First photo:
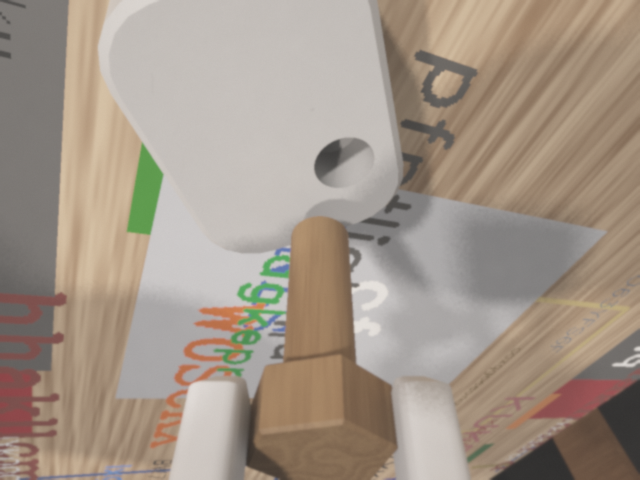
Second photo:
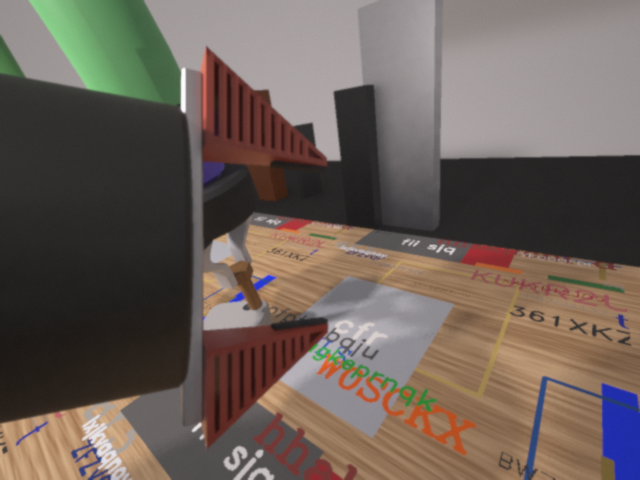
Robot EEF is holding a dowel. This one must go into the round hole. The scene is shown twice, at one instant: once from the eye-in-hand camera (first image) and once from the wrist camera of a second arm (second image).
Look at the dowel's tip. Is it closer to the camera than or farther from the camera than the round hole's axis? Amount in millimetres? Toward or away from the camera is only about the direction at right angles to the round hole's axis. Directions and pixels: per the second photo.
12.3 mm closer

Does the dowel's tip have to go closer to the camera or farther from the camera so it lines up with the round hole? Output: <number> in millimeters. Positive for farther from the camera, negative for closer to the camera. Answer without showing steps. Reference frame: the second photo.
+12.3

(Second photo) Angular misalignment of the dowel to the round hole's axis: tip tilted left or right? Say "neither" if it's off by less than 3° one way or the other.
right

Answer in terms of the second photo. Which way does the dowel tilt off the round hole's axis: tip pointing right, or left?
right

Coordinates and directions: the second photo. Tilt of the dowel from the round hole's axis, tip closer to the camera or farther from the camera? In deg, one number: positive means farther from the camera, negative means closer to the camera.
+7

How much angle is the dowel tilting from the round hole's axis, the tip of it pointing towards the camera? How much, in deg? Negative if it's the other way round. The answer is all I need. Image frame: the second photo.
-7

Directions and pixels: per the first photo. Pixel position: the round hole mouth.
(344,163)

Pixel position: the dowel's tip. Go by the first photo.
(319,238)

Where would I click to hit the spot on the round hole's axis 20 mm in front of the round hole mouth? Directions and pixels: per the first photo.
(373,237)

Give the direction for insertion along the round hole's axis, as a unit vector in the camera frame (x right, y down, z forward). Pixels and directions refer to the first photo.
[-0.20, -0.71, 0.68]

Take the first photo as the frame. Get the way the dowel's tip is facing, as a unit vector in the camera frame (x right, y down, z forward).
[0.00, -0.68, 0.73]

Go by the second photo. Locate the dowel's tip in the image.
(256,305)

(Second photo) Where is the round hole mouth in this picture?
(249,306)

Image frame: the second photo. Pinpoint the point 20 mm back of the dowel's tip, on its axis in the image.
(248,289)

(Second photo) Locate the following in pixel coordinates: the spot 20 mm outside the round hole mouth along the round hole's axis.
(244,288)

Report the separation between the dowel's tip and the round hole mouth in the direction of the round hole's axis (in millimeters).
6.4

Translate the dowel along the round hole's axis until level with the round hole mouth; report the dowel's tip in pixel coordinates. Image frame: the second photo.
(258,311)

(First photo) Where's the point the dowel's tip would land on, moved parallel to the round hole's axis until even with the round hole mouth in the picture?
(313,216)

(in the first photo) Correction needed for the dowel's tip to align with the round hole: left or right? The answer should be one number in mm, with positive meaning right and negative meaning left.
+9.1

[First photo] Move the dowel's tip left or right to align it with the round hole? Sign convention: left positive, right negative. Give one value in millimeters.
-9.1
